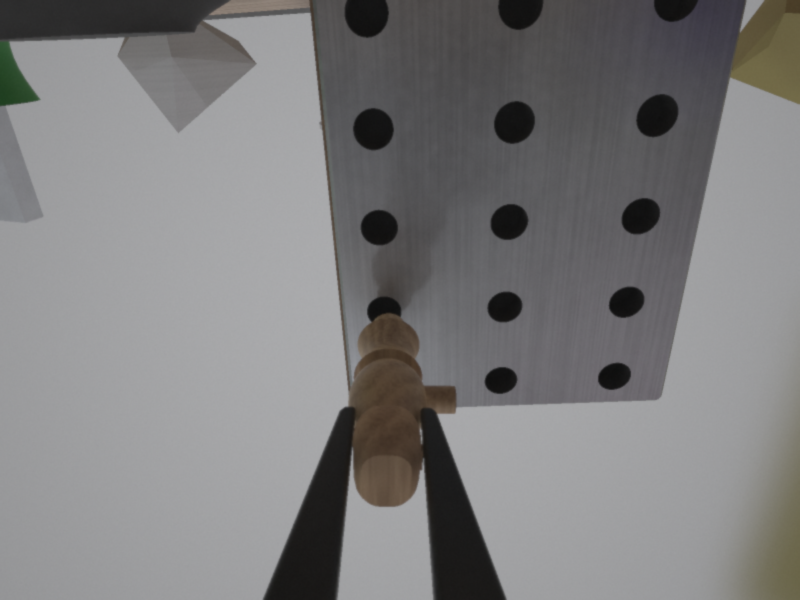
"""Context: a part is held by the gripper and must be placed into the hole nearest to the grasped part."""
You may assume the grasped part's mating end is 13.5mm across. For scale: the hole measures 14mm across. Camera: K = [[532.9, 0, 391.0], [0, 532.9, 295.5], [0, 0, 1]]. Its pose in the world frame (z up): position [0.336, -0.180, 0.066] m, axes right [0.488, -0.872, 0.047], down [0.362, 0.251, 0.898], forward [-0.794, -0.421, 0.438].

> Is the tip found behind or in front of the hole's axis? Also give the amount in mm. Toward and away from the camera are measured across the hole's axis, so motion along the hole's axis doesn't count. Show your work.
Tip at (388, 328), hole at (384, 312)
Gap along the axis ≈ 8.8 mm
Pushed straight in, it lands at (389, 317)
Its miss has a component of 5.2 px away from the viewer
Scale that way ≈ 2.21 px/mm
Offset = 5.2 / 2.21 = 2.4 mm
=> behind, 2.4 mm

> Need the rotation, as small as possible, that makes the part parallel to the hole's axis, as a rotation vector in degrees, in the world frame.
[0, 0, 0]

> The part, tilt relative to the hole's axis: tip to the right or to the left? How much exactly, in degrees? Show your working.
Tip at (388, 328)
50 mm back along its center line: (387, 409)
If it were straight, that would be at (387, 409)
The difference has a component of 0.0 px to the right
At about 3.31 px/mm, that's 0.0 / 3.31 = 0.0 mm
Its tail end leans asin(0.0 / 50) = 0° that way
=> 0°

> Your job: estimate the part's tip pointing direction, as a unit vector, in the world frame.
[-0.87, -0.49, 0.00]

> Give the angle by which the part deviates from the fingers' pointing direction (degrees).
0°

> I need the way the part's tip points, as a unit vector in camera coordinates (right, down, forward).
[0.00, -0.44, 0.90]

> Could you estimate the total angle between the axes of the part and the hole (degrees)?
0°
